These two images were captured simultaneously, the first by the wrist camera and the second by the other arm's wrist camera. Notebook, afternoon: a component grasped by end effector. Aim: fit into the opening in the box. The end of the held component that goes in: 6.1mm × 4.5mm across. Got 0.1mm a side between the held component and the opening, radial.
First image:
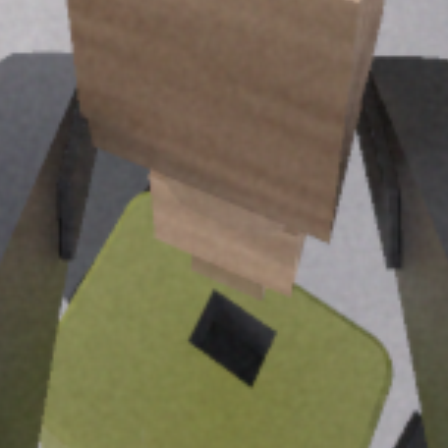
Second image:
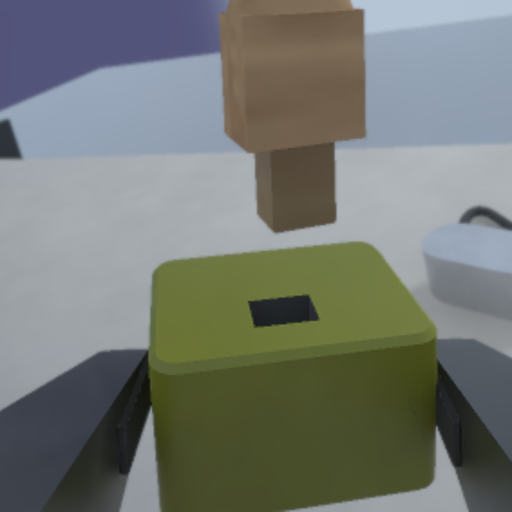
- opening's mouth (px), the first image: [232, 336]
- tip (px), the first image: [235, 258]
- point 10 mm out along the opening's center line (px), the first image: [234, 294]
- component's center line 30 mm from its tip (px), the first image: [239, 84]
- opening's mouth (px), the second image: [282, 310]
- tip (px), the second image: [295, 219]
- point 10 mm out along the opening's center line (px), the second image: [279, 215]
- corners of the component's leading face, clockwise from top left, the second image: [257, 216], [316, 206], [336, 223], [273, 234]
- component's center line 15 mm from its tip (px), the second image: [290, 60]
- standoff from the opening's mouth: 10.4 mm
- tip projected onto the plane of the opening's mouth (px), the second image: [299, 321]
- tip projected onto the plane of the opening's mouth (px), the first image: [233, 303]
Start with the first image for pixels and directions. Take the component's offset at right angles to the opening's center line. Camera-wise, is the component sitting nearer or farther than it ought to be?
farther
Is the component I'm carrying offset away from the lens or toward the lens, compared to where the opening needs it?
It's offset away from the lens.
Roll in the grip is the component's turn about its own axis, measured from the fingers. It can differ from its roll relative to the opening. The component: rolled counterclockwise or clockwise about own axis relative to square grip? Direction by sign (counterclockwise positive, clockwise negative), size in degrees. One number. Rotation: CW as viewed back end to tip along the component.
-19.4
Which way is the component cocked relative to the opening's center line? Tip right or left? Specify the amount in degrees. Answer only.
right, 0.5°
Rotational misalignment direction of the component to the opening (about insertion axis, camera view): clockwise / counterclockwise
counterclockwise
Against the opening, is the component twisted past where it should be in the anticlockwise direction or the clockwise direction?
anticlockwise
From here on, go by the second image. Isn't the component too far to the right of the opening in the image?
Yes
